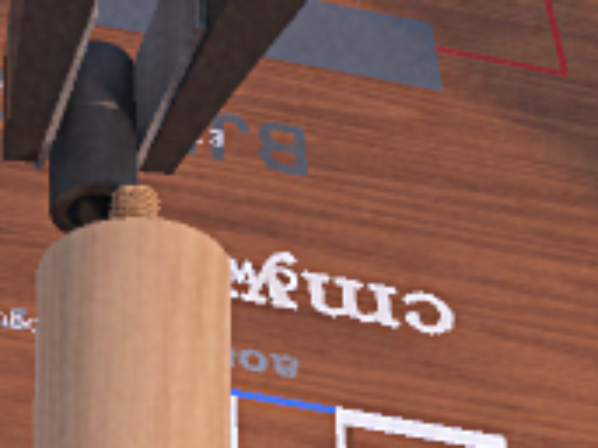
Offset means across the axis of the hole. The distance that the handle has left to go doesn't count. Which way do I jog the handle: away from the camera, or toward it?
away

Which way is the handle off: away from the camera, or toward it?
toward

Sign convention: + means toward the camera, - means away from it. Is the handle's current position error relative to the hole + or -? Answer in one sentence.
The error is +.

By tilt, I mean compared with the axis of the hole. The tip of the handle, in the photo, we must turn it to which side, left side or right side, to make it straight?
left

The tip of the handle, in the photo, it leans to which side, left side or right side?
right

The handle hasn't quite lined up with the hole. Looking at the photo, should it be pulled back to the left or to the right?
It should be pulled back to the left.

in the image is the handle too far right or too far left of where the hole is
too far right
